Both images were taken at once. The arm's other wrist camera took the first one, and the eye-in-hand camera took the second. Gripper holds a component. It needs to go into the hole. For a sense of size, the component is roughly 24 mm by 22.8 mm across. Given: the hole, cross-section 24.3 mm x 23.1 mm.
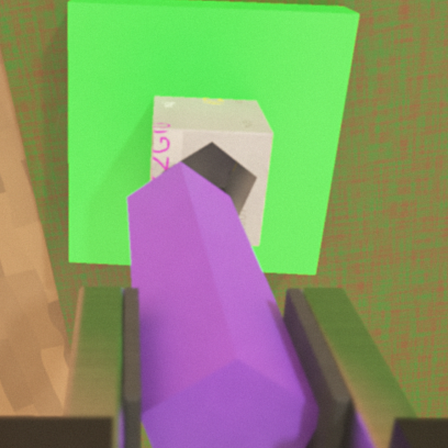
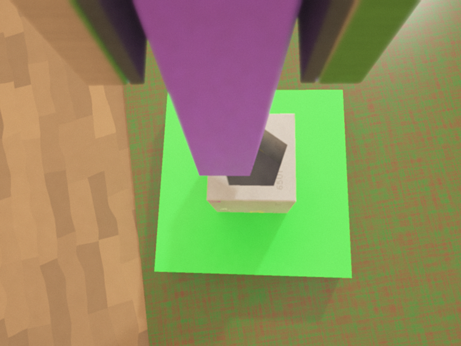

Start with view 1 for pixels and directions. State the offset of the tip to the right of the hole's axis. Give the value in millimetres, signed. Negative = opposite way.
-7.8
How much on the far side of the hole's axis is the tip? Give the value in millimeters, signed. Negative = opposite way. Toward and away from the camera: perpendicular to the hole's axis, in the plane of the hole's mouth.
-1.1
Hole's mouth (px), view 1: [207, 189]
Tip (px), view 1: [177, 212]
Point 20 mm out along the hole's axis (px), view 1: [213, 222]
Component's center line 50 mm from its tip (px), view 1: [205, 332]
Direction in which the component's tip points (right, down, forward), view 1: [-0.03, -0.41, 0.91]
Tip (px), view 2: [224, 142]
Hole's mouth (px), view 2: [251, 155]
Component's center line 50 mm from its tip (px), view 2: [221, 44]
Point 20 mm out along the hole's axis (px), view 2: [250, 136]
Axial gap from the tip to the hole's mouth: 14.9 mm
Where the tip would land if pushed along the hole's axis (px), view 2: [228, 156]
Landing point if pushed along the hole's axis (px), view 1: [176, 188]
